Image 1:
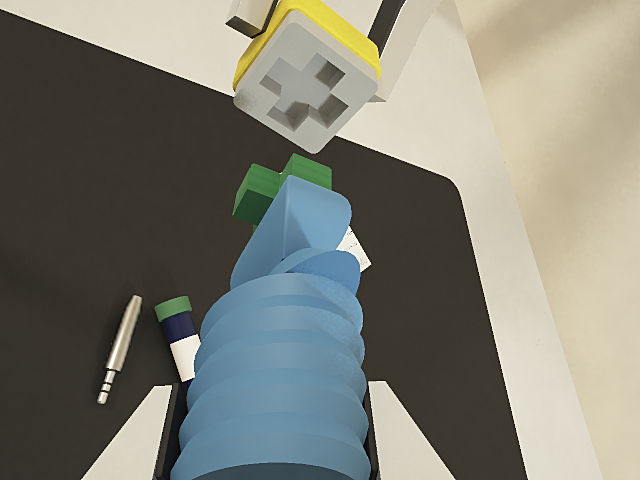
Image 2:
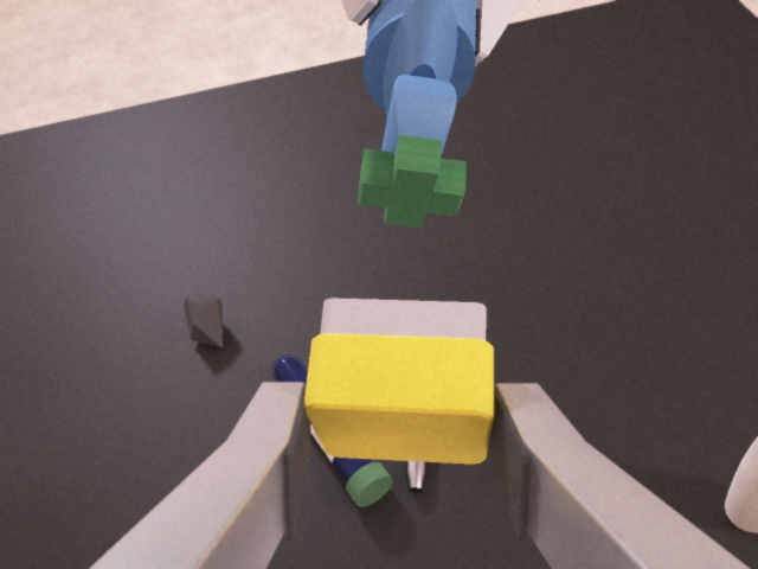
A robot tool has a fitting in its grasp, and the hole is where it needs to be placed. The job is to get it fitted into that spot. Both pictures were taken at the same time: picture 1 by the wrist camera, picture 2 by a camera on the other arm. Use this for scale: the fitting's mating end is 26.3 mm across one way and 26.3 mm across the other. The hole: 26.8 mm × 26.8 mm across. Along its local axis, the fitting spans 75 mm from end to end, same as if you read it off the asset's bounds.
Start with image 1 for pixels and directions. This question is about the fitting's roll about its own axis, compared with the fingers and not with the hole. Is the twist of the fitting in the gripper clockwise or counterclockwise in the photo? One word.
clockwise
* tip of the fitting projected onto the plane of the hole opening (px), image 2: [401, 344]
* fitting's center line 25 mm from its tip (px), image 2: [415, 122]
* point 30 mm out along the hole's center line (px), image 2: [413, 220]
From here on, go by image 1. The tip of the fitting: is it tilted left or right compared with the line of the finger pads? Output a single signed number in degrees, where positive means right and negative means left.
+3
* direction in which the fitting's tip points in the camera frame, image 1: [0.02, -0.72, 0.69]
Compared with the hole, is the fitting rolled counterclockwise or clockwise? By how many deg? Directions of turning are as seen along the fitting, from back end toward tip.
counterclockwise, 11°
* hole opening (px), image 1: [304, 94]
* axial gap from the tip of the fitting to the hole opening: 40 mm
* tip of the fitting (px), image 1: [290, 193]
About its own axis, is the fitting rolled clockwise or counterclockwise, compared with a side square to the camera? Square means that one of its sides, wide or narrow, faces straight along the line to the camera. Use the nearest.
clockwise
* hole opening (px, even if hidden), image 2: [407, 334]
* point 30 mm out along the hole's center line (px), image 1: [300, 153]
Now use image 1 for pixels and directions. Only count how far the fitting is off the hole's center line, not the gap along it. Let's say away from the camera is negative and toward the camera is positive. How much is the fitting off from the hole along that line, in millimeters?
-6 mm
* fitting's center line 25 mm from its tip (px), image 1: [285, 265]
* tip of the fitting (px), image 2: [410, 200]
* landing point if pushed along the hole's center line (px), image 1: [297, 110]
